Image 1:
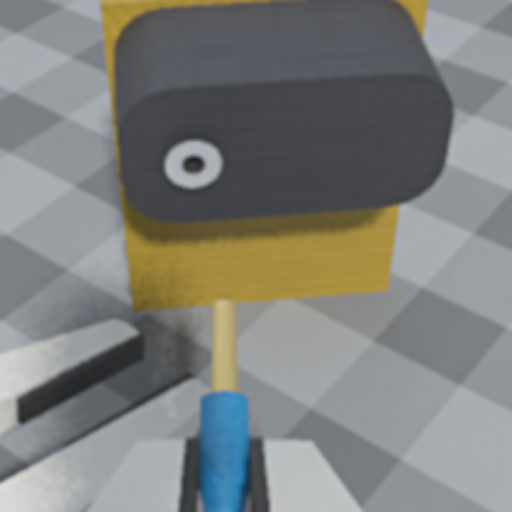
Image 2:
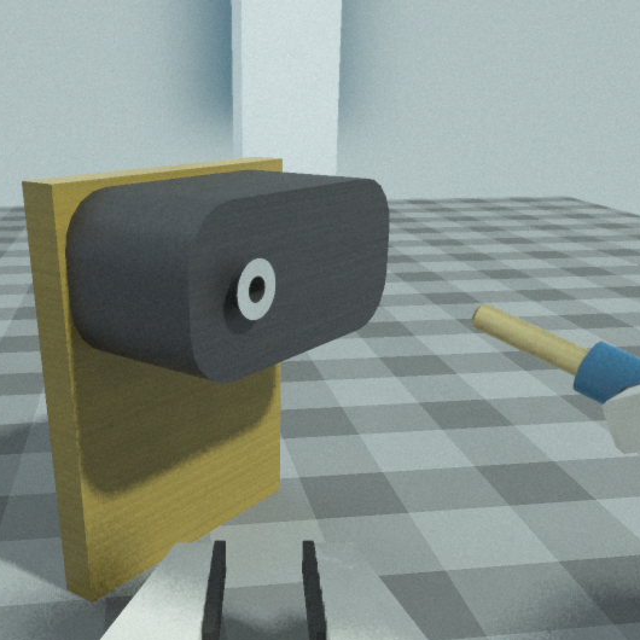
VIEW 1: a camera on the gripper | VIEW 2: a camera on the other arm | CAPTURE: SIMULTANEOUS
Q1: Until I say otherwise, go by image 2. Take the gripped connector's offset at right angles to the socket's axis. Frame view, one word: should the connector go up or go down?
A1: down
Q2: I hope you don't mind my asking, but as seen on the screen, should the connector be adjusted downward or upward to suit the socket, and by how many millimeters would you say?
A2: Downward, 2.1 mm
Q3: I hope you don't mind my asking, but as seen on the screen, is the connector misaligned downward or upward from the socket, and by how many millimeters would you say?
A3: Upward, 2.1 mm
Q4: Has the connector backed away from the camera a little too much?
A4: Yes
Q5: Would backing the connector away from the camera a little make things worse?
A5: Yes
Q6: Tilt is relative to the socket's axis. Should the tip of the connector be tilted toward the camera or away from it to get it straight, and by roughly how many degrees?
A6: Toward the camera, 2°
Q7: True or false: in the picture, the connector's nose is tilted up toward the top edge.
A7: True
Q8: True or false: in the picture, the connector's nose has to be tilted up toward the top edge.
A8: False
